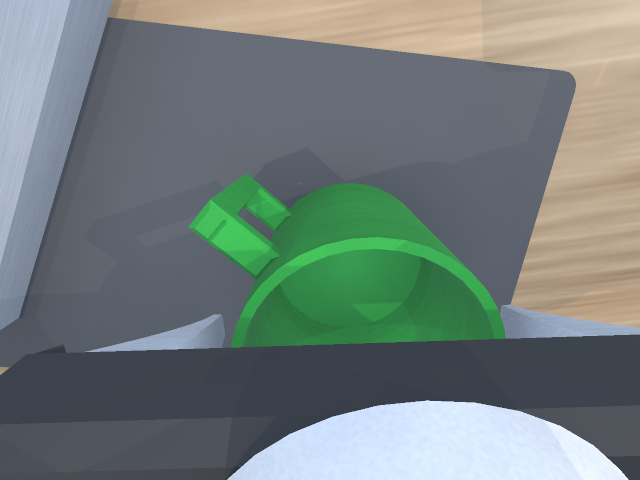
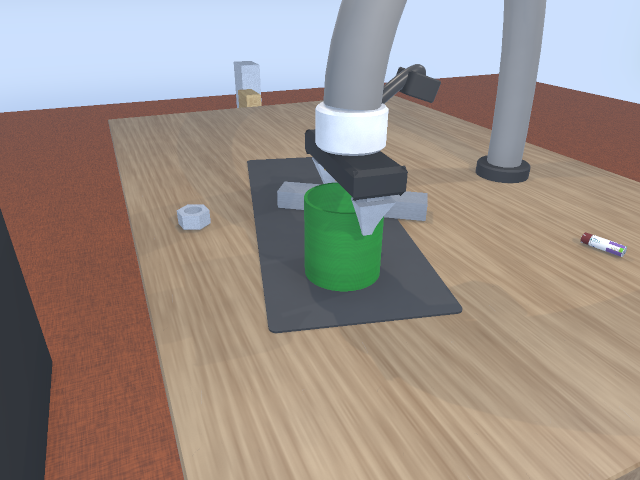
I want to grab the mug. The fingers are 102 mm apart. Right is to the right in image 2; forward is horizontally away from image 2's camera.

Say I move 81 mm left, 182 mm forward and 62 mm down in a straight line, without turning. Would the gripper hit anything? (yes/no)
yes
